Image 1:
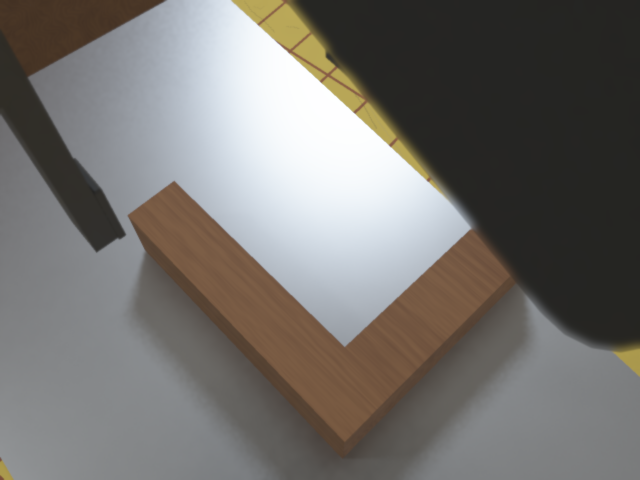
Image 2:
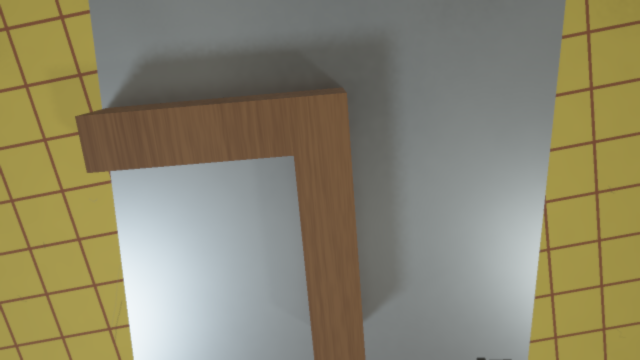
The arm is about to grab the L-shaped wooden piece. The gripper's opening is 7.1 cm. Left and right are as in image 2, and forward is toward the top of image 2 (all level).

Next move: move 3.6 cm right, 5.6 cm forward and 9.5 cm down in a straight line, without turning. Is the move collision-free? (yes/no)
yes
